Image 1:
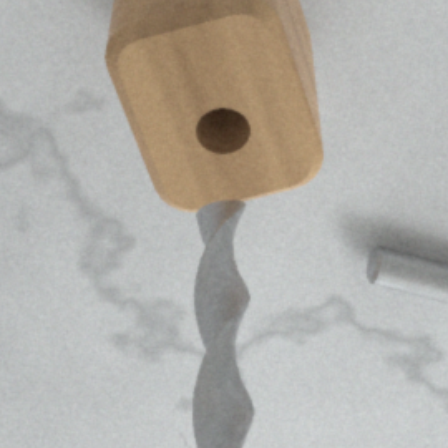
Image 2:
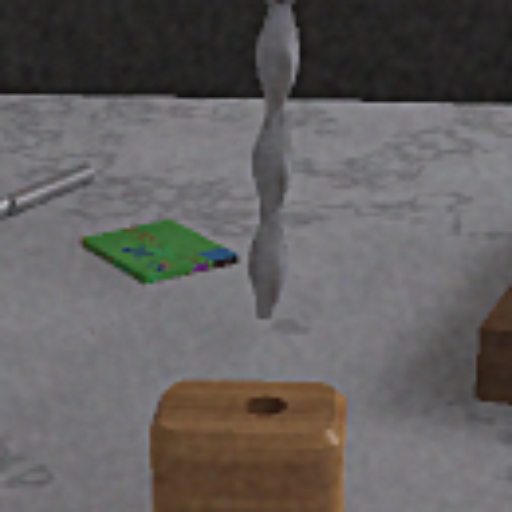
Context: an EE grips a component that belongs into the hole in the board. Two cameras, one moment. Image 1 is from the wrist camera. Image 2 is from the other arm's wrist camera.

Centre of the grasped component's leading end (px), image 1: [221, 210]
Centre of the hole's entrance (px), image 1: [223, 131]
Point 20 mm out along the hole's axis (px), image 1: [222, 249]
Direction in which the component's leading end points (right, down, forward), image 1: [-0.03, -0.44, 0.90]
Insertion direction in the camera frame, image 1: [-0.02, -0.40, 0.92]
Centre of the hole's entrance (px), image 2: [264, 405]
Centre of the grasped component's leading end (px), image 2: [265, 312]
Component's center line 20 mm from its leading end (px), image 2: [272, 165]
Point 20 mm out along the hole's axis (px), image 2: [264, 267]
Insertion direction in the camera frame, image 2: [0.06, 0.89, 0.45]
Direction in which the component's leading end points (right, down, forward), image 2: [0.01, 0.89, 0.46]
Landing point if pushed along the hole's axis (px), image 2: [265, 406]
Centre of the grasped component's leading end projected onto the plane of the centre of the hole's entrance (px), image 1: [221, 132]
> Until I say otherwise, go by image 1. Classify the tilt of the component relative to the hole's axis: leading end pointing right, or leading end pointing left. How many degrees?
Left, 1°
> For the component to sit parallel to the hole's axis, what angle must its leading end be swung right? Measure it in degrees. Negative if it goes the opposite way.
+1
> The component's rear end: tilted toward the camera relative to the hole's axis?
No
